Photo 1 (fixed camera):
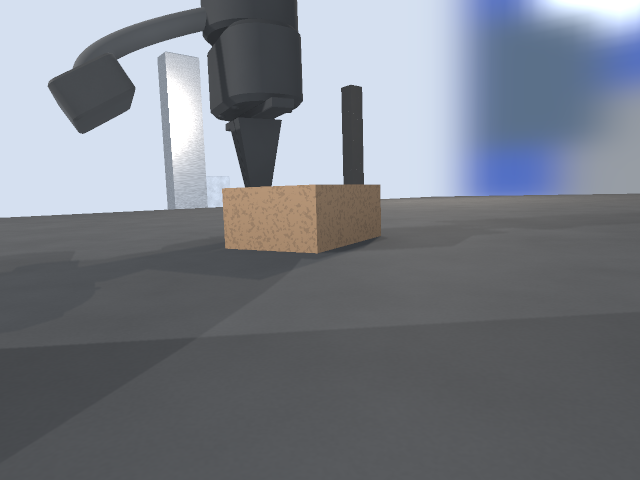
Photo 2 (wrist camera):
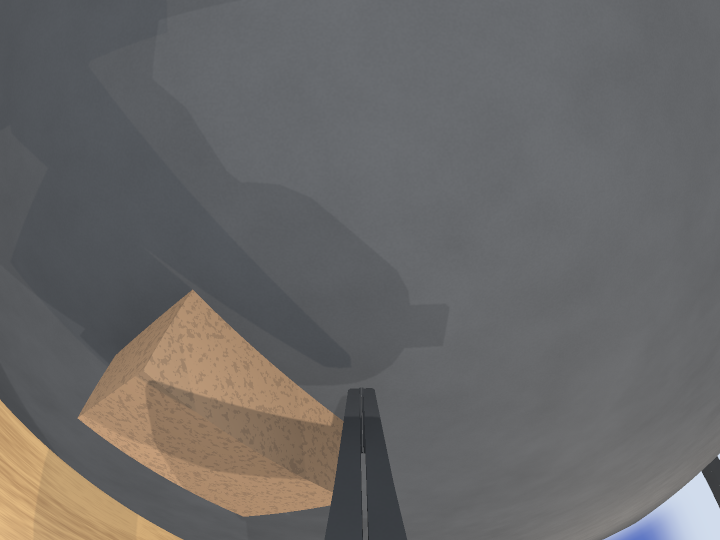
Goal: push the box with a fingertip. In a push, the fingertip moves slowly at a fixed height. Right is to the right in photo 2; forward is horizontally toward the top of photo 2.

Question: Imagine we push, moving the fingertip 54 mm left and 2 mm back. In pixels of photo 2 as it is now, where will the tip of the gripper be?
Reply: [218, 389]

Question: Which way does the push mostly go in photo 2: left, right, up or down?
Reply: left

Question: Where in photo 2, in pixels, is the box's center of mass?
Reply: [218, 431]

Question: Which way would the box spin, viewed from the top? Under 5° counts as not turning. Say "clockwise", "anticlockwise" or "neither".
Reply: anticlockwise
